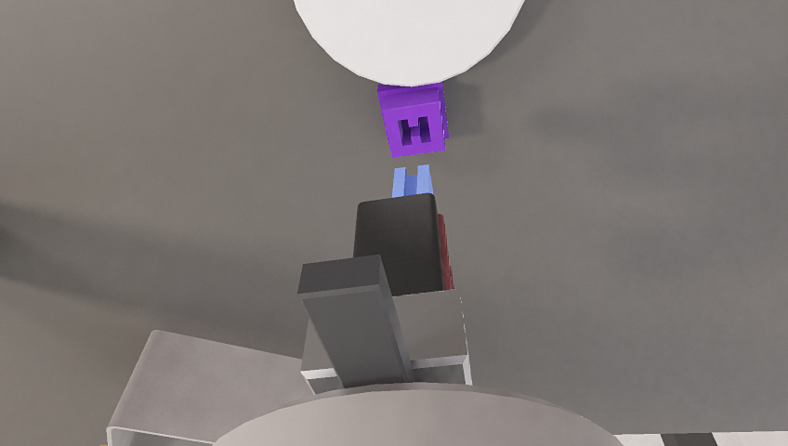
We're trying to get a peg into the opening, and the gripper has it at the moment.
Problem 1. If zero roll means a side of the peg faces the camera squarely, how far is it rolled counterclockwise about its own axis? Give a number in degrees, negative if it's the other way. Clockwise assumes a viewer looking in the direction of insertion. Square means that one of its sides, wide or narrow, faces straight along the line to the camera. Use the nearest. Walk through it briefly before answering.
Across its tip, its midline runs from (399, 180) to (428, 177)
Square to the camera, that would run from (399, 178) to (428, 179)
So it's rolled about 11° counterclockwise
Final answer: +11
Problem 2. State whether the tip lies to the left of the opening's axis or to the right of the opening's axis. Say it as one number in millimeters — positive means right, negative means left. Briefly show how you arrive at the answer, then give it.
Tip at (414, 178), opening at (414, 131)
Gap along the axis ≈ 36.9 mm
Pushed straight in, it lands at (413, 124)
Its miss has a component of 0.9 px left
Scale that way ≈ 2.44 px/mm
Offset = 0.9 / 2.44 = 0.4 mm
Final answer: -0.4
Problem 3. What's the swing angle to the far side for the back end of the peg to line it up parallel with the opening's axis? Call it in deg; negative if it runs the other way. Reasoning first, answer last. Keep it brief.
If it were straight, the peg would be seen about 37° from end-on
It's seen about 37° from end-on
Its back end leans 37 - 37 = 0°
Final answer: 0
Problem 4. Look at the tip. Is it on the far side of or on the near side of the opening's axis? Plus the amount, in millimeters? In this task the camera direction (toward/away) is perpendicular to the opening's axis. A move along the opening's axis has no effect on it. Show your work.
Tip at (414, 178), opening at (414, 131)
Gap along the axis ≈ 36.9 mm
Pushed straight in, it lands at (413, 124)
Its miss has a component of 6.9 px to the near side
Scale that way ≈ 2.14 px/mm
Offset = 6.9 / 2.14 = 3.2 mm
Final answer: 3.2 mm to the near side
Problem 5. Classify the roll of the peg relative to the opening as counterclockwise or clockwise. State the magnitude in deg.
0°
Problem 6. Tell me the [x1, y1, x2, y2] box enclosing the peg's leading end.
[397, 165, 430, 191]
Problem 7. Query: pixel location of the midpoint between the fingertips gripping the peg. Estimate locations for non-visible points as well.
(407, 254)
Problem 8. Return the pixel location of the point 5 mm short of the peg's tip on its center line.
(413, 187)
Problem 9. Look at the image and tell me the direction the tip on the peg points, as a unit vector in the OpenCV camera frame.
[0.05, -0.68, 0.73]
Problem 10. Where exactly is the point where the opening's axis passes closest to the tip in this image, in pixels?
(415, 186)
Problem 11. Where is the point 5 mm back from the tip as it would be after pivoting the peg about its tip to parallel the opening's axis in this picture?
(414, 187)
